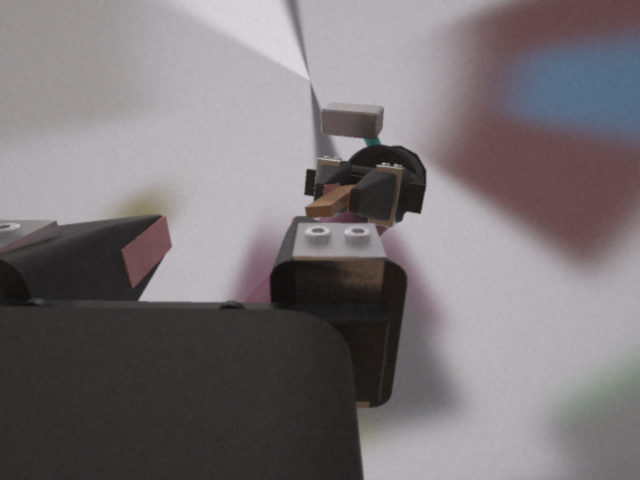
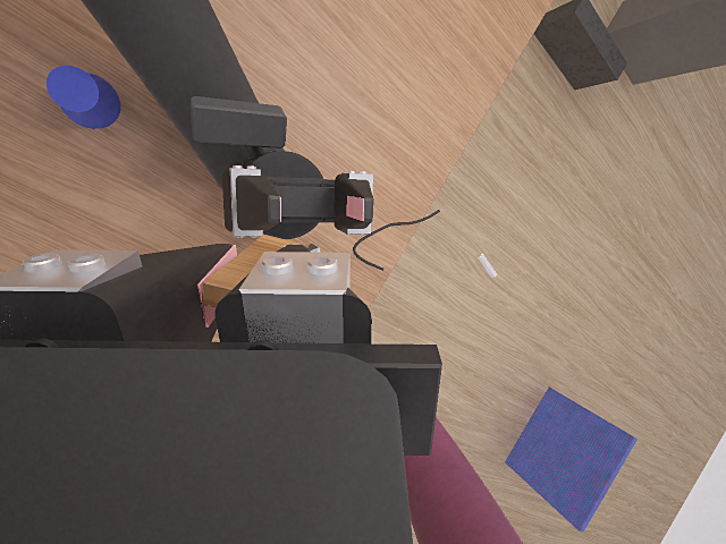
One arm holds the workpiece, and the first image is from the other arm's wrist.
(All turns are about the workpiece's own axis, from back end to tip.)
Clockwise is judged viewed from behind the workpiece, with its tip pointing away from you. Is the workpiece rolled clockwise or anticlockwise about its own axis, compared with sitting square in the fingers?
Clockwise
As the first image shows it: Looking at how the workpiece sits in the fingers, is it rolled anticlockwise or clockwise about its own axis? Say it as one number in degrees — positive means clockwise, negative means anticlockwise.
-14
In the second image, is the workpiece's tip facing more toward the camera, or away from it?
Away
